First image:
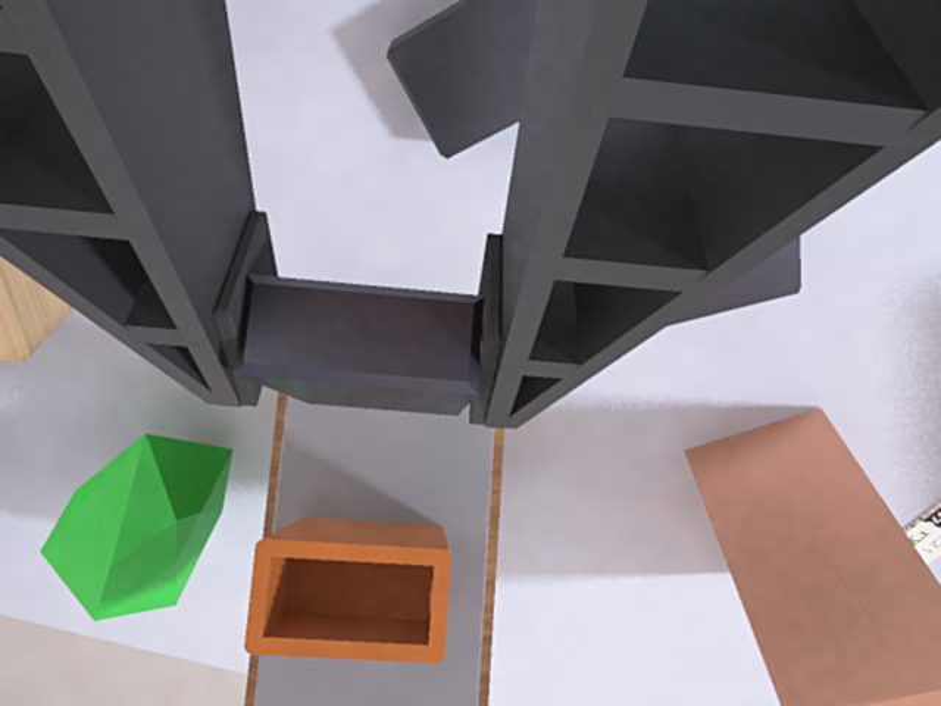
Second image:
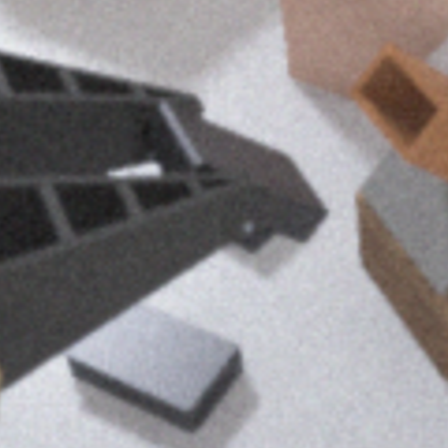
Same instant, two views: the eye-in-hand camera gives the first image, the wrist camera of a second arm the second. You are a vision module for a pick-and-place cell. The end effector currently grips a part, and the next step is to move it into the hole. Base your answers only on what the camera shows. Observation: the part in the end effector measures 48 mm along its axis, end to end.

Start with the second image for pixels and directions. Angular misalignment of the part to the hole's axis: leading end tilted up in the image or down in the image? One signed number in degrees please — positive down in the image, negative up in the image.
0.0
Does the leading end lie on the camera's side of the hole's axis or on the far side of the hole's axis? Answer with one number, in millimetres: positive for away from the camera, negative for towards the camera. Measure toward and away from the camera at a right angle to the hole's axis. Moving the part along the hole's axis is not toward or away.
15.9
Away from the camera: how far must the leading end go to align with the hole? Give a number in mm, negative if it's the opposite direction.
-15.9
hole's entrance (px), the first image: (349, 600)
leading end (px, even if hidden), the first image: (387, 379)
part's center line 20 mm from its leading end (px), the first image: (379, 365)
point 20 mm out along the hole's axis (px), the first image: (333, 632)
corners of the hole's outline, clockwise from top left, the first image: (270, 556), (434, 565), (428, 645), (262, 637)
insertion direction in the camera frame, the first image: [-0.07, 0.14, 0.99]
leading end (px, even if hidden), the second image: (300, 199)
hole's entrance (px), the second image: (397, 99)
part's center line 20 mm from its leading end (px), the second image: (248, 179)
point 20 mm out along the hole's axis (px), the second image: (348, 73)
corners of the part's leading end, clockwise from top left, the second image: (292, 161), (329, 214), (309, 239), (273, 185)
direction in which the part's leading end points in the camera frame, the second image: [0.62, 0.37, 0.70]
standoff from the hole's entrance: 2.2 mm
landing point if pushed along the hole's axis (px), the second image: (306, 201)
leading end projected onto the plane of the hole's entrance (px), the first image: (387, 380)
